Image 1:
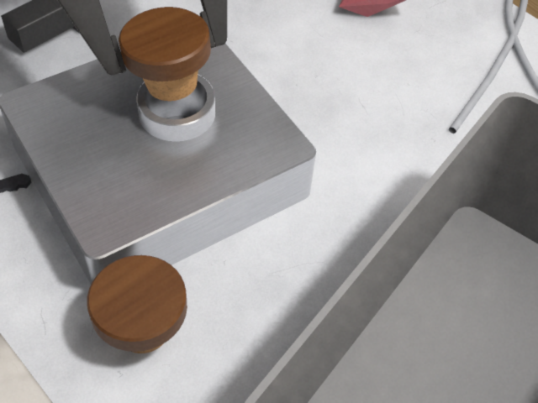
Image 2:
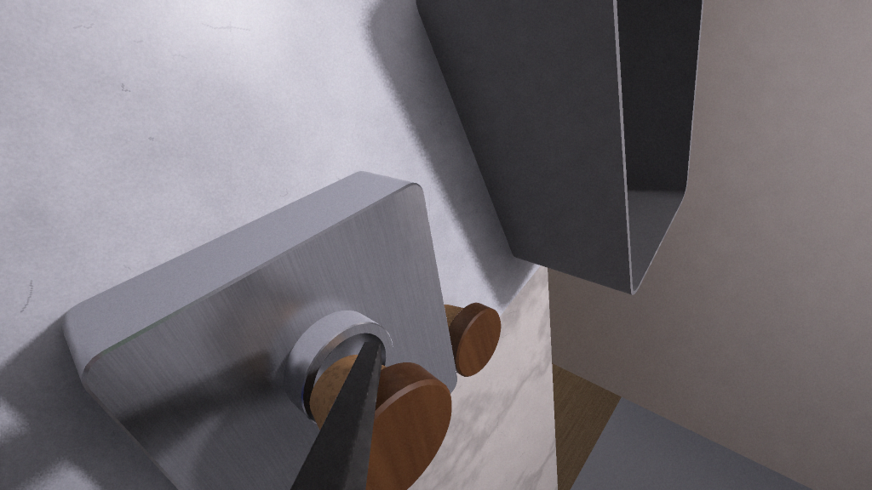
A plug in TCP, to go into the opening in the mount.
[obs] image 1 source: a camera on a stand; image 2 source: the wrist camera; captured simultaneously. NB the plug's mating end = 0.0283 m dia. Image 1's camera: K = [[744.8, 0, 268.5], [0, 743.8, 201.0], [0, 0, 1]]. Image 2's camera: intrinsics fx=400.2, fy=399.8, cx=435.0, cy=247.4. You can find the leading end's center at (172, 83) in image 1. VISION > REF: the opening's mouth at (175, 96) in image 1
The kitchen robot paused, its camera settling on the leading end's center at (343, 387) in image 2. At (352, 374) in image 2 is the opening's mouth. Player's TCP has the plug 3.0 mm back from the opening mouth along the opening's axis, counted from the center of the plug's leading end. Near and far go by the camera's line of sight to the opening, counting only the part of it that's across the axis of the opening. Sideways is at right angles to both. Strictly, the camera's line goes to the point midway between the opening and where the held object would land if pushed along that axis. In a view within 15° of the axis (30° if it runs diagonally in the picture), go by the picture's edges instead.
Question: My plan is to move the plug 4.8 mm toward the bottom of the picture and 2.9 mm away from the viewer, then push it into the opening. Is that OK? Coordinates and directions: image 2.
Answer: Not yet. That move goes the wrong way. Swing the plug's rear end 4 degrees toward the top of the picture, pivoting on its leading end. Shift the plug 4.8 mm toward the top of the picture and 2.9 mm away from the viewer. Then push it straight in.
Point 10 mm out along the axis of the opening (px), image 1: (174, 81)
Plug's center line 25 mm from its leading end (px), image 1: (165, 41)
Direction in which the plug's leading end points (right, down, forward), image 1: [0.02, 0.62, 0.78]
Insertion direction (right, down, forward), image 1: [-0.04, 0.59, 0.80]
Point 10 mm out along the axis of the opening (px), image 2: (371, 388)
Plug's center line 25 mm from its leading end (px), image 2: (392, 437)
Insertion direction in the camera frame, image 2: [-0.73, -0.26, 0.63]
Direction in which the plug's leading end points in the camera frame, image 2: [-0.69, -0.32, 0.65]
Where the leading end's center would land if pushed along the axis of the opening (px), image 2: (338, 383)
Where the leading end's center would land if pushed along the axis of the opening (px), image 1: (172, 88)
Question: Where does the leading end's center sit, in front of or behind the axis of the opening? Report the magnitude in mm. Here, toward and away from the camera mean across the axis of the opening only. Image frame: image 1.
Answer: Behind, 5.5 mm
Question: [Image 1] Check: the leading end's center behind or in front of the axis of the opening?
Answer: Behind
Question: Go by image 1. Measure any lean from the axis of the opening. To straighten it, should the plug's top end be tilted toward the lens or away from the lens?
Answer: Toward the lens, 3 degrees.
